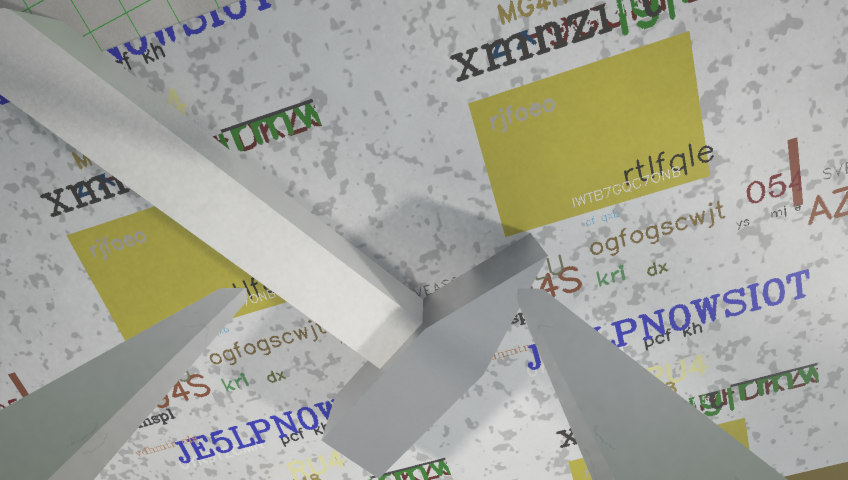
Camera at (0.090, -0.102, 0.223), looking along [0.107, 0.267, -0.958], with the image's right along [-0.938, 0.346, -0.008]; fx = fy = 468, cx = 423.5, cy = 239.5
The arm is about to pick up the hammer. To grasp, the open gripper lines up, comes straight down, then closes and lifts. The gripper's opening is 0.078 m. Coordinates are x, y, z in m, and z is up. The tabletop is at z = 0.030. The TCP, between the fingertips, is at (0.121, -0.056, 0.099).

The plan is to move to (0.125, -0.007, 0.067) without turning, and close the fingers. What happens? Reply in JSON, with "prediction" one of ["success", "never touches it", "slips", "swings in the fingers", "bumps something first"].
{"prediction": "never touches it"}
